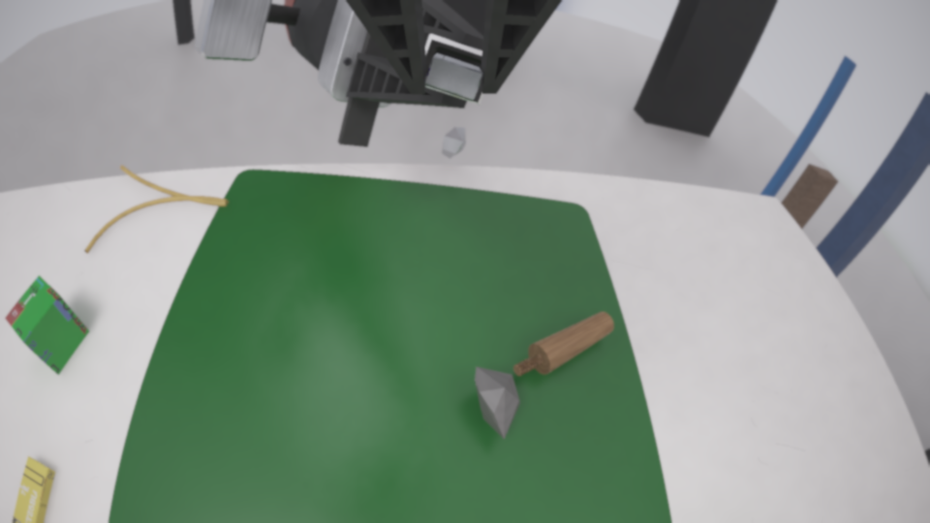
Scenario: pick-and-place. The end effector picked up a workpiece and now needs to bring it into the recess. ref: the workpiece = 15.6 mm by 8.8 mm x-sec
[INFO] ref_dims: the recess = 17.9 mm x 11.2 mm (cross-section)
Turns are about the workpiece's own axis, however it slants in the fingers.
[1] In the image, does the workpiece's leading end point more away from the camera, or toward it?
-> Away
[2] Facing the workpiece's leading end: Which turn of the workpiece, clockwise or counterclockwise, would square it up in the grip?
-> Clockwise
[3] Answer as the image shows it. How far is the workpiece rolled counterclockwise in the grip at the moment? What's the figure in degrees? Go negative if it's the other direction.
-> -19.4
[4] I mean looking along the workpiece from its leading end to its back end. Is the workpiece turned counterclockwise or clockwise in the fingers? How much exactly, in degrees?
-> 19.4° counterclockwise
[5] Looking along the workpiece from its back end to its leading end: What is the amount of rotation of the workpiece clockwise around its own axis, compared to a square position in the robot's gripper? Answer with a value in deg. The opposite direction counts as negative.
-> +19.4
